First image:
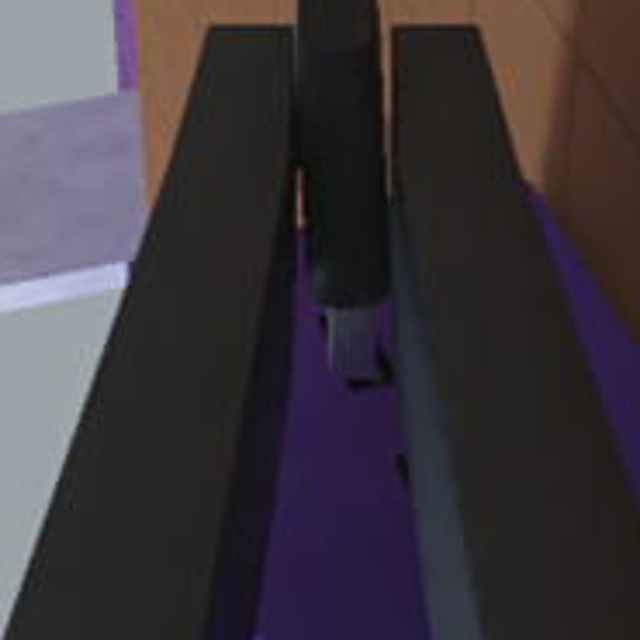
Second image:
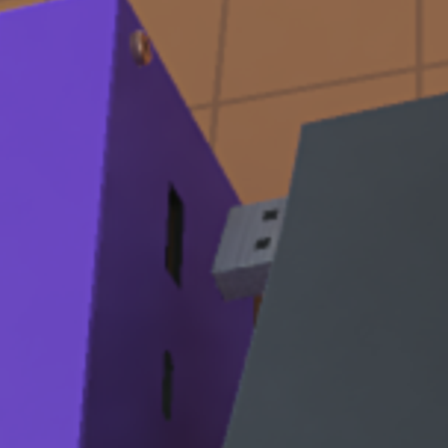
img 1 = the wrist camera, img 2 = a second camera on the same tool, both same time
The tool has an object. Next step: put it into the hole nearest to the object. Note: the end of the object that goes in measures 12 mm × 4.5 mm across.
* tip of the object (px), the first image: [354, 336]
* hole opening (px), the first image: [356, 348]
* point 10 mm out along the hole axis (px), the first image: [356, 275]
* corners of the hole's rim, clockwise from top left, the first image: [316, 315], [361, 305], [399, 382], [351, 393]
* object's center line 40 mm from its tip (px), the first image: [336, 23]
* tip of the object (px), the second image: [226, 253]
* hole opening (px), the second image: [175, 234]
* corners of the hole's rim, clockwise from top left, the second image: [169, 179], [184, 204], [180, 291], [164, 266]
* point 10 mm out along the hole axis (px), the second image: [255, 218]
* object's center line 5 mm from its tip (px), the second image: [267, 245]
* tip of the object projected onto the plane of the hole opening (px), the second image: [166, 266]
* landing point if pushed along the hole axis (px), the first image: [354, 389]
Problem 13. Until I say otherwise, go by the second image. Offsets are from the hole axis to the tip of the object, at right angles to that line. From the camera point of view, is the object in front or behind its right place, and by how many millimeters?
In front, 5 mm
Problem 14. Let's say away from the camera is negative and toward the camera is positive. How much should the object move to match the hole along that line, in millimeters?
-5 mm
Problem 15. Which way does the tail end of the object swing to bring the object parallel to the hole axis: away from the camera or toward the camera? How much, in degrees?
away, 4°
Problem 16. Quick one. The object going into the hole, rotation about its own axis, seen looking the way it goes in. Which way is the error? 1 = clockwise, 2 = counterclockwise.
1
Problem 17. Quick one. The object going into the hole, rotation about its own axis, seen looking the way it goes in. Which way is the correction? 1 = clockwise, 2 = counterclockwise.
2
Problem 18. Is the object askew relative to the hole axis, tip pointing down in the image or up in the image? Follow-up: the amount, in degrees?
up, 1°
